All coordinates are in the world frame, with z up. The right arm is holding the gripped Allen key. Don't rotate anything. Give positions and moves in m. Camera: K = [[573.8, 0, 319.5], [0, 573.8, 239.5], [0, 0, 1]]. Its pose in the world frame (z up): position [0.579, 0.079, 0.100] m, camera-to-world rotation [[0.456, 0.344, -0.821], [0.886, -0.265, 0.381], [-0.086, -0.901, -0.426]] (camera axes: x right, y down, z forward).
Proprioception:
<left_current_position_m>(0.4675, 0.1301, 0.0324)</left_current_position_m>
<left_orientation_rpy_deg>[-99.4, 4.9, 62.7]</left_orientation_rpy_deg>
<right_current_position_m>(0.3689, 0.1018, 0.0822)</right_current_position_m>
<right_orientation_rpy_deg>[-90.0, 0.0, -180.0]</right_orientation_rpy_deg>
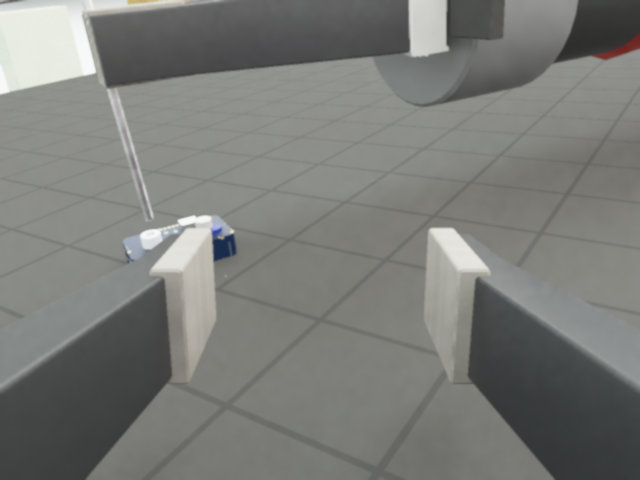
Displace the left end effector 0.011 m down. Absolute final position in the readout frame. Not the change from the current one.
(0.4675, 0.1301, 0.0214)
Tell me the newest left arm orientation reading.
[-99.4, 4.9, 62.7]
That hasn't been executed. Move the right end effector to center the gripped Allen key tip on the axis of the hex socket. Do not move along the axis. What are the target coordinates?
(0.3689, 0.1007, 0.0822)
